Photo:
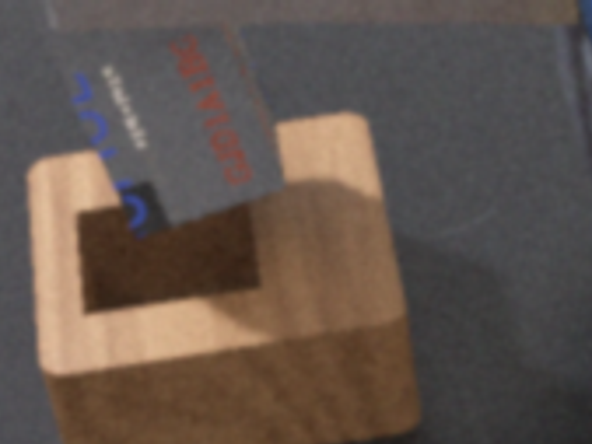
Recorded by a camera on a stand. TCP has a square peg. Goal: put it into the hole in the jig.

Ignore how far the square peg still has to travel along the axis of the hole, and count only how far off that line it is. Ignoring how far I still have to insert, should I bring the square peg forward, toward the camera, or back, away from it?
I should bring it forward.

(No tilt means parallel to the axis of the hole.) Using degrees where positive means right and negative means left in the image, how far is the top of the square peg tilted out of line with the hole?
-11°

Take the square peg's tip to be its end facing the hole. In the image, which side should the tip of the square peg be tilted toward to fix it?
Left

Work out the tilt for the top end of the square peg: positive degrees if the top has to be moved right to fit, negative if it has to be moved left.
+11°

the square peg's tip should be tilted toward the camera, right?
no

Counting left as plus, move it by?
11 mm
